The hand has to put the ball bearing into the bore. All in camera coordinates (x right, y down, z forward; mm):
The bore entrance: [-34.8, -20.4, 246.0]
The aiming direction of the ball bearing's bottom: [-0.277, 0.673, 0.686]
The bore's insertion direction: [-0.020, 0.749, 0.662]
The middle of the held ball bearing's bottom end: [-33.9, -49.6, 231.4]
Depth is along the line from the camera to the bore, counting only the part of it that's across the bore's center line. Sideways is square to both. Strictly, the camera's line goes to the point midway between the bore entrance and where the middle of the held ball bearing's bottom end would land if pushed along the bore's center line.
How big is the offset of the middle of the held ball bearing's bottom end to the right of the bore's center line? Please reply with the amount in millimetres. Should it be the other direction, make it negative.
1.6
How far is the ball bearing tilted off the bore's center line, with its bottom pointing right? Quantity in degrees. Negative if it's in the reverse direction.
-14
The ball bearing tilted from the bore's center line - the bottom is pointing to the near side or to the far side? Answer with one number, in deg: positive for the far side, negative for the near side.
6
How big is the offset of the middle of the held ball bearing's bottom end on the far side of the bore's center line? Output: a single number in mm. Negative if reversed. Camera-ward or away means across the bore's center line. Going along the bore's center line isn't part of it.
8.3
